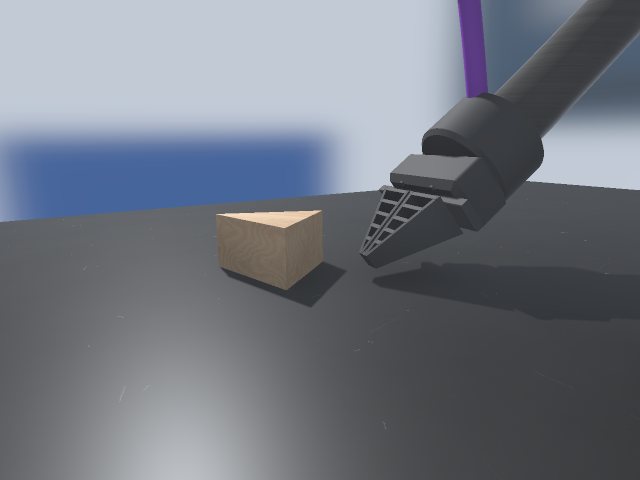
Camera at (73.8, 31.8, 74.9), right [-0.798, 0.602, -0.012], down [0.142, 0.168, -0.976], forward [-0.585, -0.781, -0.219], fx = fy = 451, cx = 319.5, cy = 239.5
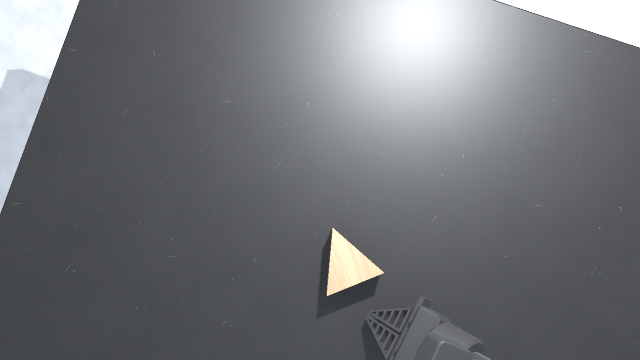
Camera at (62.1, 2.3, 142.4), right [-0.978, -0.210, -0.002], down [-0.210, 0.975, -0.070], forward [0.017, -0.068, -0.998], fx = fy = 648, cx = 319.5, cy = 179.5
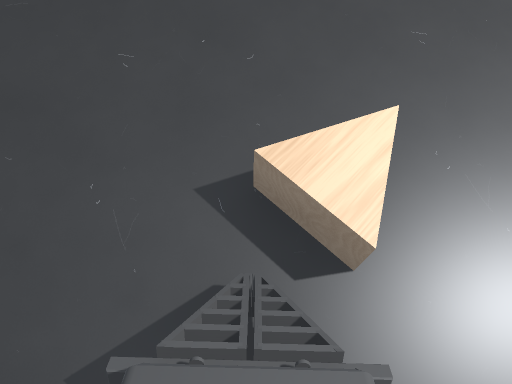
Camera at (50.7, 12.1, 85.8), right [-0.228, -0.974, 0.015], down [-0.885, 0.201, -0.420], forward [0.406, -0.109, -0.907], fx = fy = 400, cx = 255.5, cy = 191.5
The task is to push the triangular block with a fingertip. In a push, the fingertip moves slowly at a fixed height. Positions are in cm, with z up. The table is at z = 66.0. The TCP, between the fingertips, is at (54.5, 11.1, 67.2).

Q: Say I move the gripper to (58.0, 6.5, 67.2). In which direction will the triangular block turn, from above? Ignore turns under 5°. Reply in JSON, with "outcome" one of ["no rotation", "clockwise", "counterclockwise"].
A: {"outcome": "no rotation"}
